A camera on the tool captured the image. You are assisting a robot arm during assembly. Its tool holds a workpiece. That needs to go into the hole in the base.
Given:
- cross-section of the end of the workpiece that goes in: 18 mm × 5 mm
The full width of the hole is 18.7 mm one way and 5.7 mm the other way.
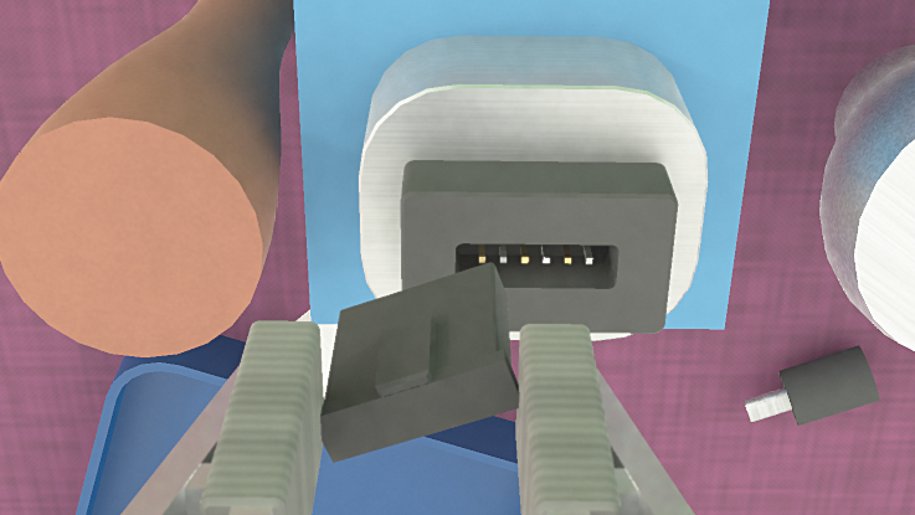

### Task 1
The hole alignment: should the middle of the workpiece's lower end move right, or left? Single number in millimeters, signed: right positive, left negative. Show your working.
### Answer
Leading end at (423,303), hole at (536,266)
Gap along the axis ≈ 8.9 mm
Pushed straight in, it lands at (425,265)
Its miss has a component of 111.1 px left
Scale that way ≈ 8.66 px/mm
Offset = 111.1 / 8.66 = 12.8 mm
Answer: 12.8
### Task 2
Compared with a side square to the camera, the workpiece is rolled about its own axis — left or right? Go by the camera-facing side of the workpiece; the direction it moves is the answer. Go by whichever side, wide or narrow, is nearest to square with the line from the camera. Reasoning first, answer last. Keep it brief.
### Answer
Across its leading end, its midline runs from (347,327) to (501,279)
Square to the camera, that would run from (340,299) to (505,308)
So it's rolled about 24° left
Answer: left
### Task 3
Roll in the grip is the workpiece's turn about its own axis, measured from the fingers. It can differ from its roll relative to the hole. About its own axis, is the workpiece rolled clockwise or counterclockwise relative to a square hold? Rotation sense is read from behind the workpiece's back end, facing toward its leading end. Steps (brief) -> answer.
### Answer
Across its leading end, its midline runs from (347,327) to (501,279)
Square in the fingers, that would run from (340,302) to (505,304)
So it's rolled about 21° counterclockwise
Answer: counterclockwise
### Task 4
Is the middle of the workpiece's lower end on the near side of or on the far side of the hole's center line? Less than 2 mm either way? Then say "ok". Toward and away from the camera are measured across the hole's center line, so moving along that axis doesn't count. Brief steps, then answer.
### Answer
Leading end at (423,303), hole at (536,266)
Gap along the axis ≈ 8.9 mm
Pushed straight in, it lands at (425,265)
Its miss has a component of 4.3 px to the near side
Scale that way ≈ 7.62 px/mm
Offset = 4.3 / 7.62 = 0.6 mm
Answer: ok
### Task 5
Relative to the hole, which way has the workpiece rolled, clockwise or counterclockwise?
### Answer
counterclockwise
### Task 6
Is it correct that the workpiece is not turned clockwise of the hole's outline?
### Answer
Yes
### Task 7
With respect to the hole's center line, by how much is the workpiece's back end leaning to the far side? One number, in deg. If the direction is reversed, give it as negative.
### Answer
0
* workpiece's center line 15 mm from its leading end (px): (418,379)
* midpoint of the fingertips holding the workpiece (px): (420,380)
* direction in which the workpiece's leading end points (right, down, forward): [0.01, -0.49, 0.87]
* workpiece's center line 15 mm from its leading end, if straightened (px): (418,379)
